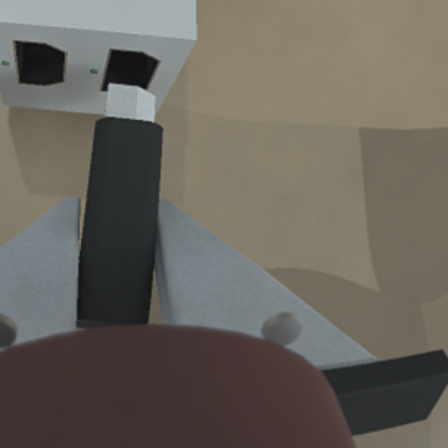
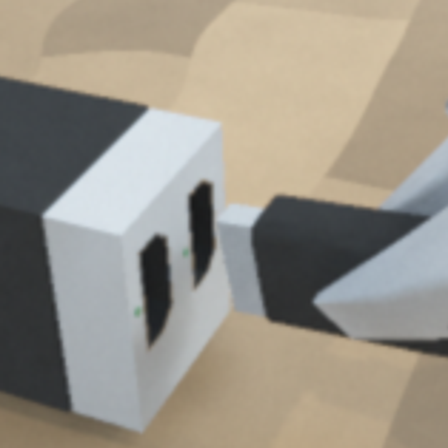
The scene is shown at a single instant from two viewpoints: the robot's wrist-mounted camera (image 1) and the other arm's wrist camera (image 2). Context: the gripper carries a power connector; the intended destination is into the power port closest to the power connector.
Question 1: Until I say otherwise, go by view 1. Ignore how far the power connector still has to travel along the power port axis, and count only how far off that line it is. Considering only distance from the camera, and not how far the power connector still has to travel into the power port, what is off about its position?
It is too far from the camera

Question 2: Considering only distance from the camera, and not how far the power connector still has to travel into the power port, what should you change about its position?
Move it closer to the camera

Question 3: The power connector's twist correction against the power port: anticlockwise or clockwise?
The twist correction is clockwise.

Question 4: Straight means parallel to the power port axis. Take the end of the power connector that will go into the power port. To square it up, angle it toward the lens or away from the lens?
Toward the lens

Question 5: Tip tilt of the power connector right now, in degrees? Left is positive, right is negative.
-2°

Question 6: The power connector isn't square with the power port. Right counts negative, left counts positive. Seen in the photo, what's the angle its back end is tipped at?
2°

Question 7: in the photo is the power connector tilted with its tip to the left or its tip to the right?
right
